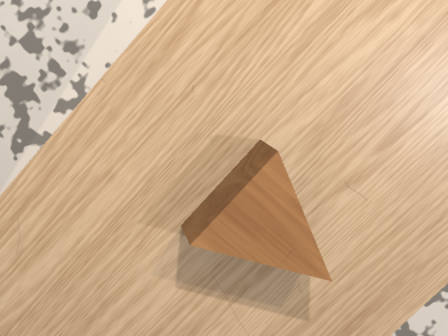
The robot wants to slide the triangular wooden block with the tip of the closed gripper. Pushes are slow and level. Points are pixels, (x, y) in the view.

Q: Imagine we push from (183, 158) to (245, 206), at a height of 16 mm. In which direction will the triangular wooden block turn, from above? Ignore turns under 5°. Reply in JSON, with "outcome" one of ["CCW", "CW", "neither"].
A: {"outcome": "neither"}
